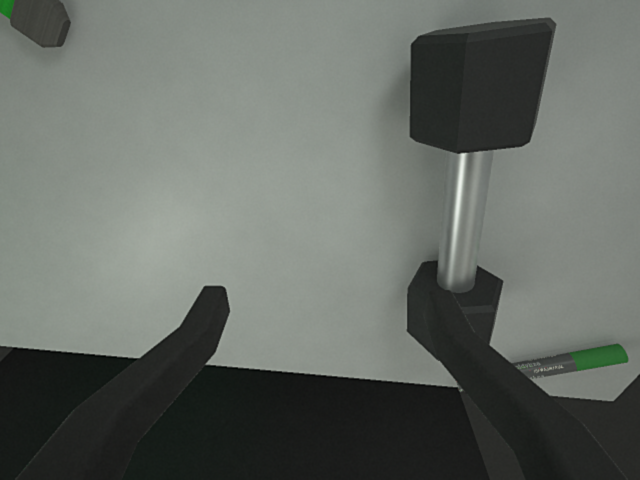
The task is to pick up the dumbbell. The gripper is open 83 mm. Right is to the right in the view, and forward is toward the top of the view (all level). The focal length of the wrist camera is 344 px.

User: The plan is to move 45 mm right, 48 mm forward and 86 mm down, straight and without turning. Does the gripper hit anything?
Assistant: Yes.

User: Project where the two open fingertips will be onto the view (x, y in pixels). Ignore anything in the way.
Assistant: [335, 130] and [486, 131]

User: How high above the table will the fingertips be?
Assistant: 20 mm

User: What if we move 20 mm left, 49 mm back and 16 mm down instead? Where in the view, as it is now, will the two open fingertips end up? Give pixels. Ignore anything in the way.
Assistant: [211, 347] and [365, 351]

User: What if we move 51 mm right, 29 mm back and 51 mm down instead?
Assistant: [342, 280] and [484, 282]
